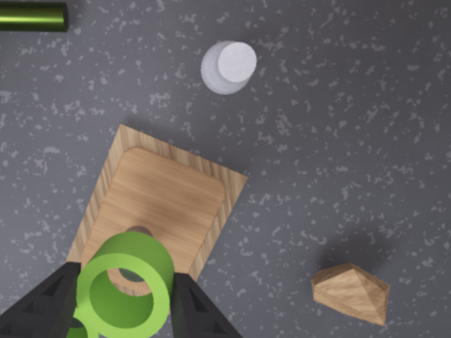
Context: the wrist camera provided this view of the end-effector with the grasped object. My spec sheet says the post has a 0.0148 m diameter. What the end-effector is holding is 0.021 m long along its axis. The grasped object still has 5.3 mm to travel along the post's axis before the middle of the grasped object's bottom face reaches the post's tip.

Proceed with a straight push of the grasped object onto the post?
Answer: No. Swing the grasped object's rear end 10 degrees right, pivoting on its leading end. Then guide it straight on.
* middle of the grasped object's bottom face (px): (133, 270)
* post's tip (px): (136, 264)
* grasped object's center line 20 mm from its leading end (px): (121, 297)
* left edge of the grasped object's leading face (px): (94, 264)
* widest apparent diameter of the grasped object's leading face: 83 px
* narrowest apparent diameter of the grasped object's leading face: 73 px
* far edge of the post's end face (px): (136, 282)
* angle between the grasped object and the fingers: 10 degrees
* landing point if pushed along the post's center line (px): (134, 264)
